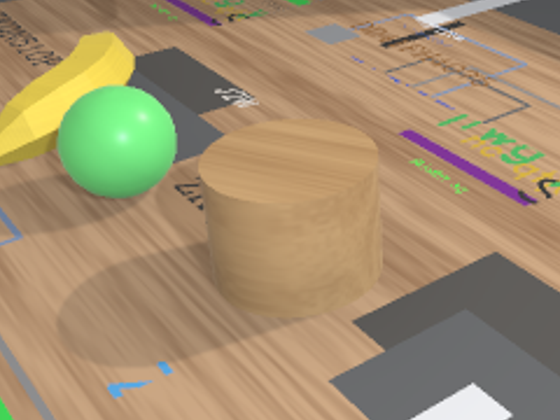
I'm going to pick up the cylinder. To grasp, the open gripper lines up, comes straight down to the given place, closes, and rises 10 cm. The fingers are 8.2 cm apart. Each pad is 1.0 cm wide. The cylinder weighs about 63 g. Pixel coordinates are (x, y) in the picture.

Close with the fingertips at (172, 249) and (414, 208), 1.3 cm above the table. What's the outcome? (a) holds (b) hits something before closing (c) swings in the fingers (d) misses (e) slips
a
